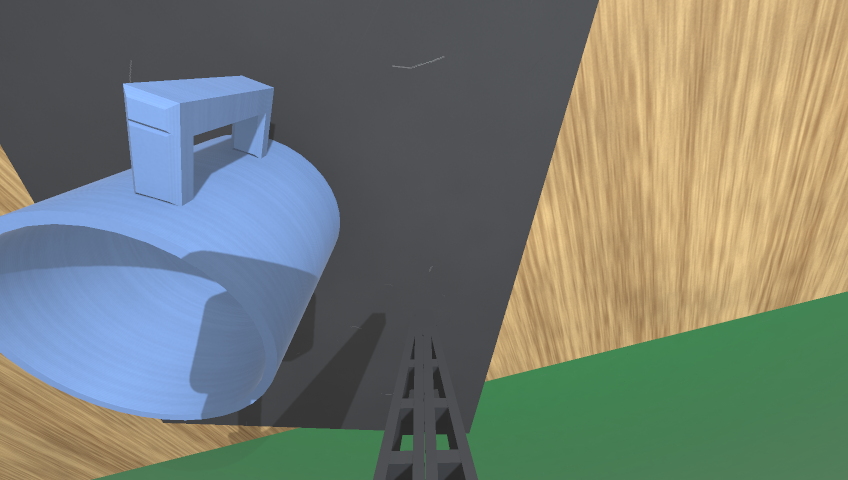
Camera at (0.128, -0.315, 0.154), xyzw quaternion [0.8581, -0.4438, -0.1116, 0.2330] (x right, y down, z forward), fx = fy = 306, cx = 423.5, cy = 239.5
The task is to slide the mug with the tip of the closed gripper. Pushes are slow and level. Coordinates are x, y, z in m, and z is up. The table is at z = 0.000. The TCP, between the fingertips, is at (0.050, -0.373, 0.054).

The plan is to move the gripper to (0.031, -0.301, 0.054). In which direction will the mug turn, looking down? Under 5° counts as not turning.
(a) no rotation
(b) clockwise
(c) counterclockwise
a

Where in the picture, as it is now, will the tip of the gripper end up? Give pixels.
(249, 269)

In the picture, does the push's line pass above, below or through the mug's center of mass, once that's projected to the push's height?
Through it
